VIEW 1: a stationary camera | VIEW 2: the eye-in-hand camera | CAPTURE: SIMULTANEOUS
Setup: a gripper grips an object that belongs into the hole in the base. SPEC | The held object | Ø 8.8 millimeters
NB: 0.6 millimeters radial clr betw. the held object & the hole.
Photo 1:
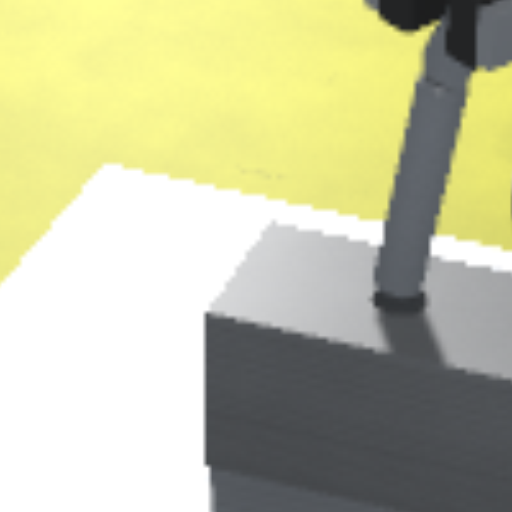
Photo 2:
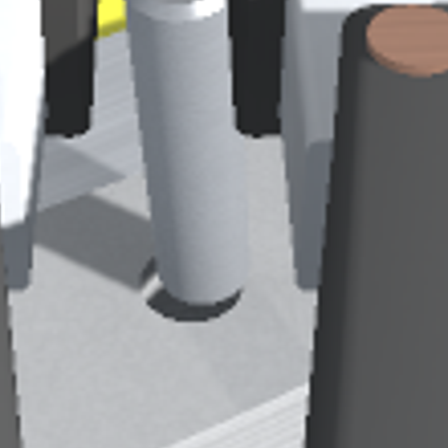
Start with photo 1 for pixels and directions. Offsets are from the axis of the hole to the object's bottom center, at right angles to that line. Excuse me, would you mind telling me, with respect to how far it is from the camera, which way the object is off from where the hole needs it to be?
Too far from the camera

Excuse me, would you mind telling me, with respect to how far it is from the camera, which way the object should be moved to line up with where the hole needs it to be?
Nearer the camera

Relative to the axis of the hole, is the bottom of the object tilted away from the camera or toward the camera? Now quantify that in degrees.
toward, 3°

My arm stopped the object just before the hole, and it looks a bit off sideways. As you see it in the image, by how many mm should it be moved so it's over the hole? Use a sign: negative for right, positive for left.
-0.8 mm

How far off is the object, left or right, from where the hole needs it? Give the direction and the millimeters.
0.8 mm left
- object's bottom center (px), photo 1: (396, 287)
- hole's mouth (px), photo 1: (400, 299)
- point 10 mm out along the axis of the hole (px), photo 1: (403, 252)
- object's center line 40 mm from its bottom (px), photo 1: (442, 85)
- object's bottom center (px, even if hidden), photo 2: (203, 270)
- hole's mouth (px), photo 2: (191, 283)
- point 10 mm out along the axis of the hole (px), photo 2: (192, 213)
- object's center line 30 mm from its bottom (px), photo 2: (186, 67)
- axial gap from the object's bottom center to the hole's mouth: 2.0 mm
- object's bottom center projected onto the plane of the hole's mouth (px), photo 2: (203, 283)
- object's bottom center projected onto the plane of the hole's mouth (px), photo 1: (395, 296)

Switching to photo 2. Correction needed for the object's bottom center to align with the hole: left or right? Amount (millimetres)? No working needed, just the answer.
left, 1.2 mm

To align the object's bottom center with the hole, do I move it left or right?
left
